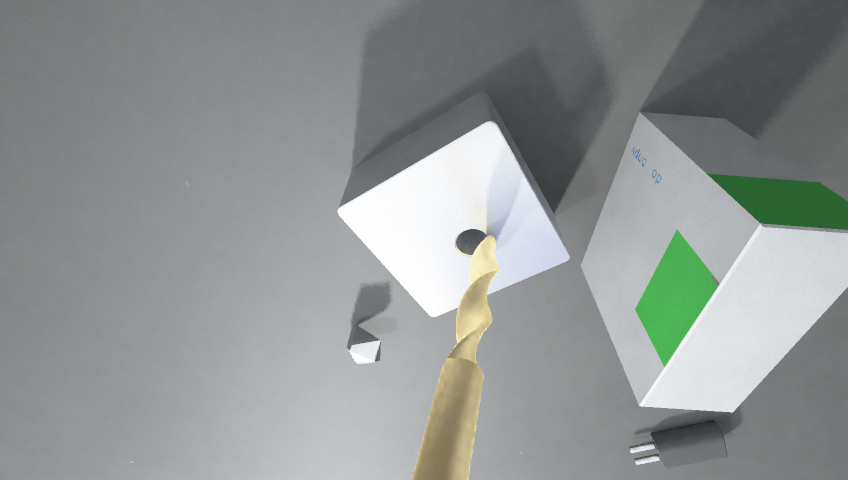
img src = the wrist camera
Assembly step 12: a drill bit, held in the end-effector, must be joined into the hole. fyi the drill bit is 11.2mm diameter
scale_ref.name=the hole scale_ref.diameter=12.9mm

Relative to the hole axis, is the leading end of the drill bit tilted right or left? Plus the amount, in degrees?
Right, 10.7°
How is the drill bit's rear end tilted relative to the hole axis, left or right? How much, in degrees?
Left, 10.7°
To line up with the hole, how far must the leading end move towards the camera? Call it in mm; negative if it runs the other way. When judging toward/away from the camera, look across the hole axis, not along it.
1.5
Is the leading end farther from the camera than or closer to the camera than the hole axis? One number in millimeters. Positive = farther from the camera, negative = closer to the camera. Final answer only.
1.5
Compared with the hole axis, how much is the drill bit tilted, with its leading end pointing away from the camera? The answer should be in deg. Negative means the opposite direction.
8.5
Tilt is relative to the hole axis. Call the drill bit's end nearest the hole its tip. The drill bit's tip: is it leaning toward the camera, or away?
away
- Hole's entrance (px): x=472, y=243
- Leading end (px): x=489, y=247
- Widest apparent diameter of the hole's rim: 33 px
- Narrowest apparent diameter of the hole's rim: 26 px
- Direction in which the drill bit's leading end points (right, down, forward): [0.24, -0.49, 0.84]
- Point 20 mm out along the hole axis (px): x=476, y=277
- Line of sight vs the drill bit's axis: 31.1°
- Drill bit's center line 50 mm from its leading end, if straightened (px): x=505, y=350
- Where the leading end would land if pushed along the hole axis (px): x=488, y=244
